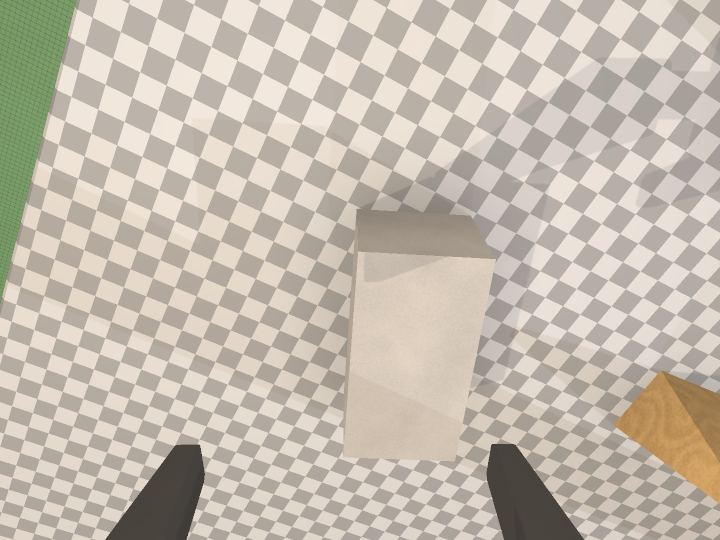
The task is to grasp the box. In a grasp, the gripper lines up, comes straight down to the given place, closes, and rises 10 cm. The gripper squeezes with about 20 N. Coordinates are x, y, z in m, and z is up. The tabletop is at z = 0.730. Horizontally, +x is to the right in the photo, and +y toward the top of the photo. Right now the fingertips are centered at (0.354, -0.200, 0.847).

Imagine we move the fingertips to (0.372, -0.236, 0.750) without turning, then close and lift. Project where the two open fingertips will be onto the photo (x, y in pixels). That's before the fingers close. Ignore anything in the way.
(303, 355) and (469, 355)

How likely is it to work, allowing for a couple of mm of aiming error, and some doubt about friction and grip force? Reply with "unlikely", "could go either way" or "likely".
likely
